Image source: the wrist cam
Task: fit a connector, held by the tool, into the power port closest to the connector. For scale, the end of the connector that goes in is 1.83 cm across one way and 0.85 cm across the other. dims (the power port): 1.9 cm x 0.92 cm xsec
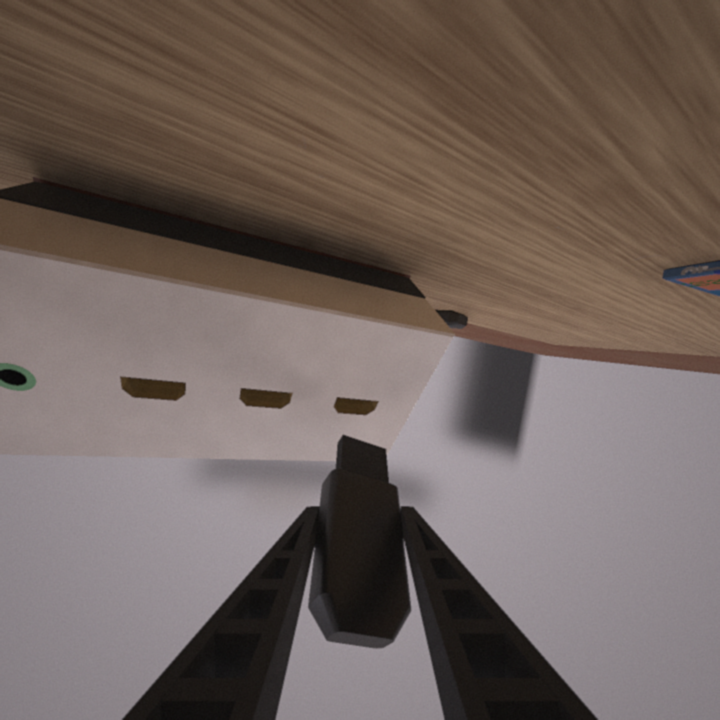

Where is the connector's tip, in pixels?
(360, 447)

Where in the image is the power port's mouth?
(355, 406)

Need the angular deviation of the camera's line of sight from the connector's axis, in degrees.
50°

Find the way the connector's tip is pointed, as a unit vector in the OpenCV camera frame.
[0.00, -0.56, 0.83]

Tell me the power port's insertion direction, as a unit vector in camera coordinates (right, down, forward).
[-0.20, -0.59, 0.78]

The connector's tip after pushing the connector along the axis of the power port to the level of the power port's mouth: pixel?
(351, 413)

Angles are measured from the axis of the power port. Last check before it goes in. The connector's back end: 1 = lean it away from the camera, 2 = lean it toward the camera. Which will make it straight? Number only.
1

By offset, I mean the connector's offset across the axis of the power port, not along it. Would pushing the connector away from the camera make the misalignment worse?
Yes

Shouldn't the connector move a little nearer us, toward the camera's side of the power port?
Yes

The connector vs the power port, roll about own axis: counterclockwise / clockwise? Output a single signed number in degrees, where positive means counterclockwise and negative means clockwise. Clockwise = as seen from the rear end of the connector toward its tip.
-8

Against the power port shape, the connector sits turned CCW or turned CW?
CW

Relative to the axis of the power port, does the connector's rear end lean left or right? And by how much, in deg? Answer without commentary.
Left, 11°

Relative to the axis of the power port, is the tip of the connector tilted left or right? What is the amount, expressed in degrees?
Right, 11°

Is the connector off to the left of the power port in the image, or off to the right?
It's off to the left.
